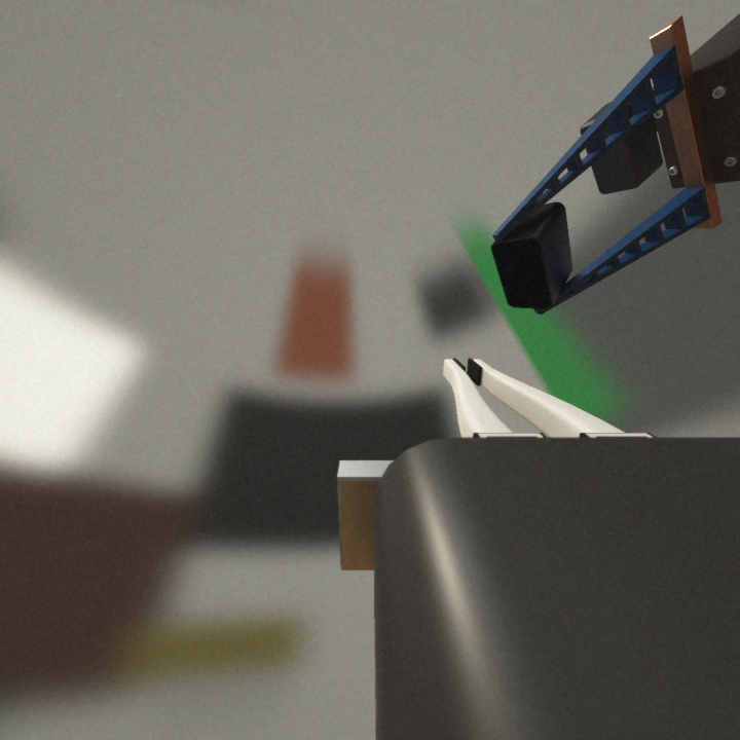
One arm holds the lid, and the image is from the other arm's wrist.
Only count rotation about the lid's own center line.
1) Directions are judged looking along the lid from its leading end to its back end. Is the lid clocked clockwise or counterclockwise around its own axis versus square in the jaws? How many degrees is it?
13.6° clockwise
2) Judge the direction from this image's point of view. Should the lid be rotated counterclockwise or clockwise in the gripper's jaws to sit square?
Counterclockwise
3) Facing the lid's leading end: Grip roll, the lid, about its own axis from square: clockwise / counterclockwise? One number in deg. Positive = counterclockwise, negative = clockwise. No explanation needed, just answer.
-13.6
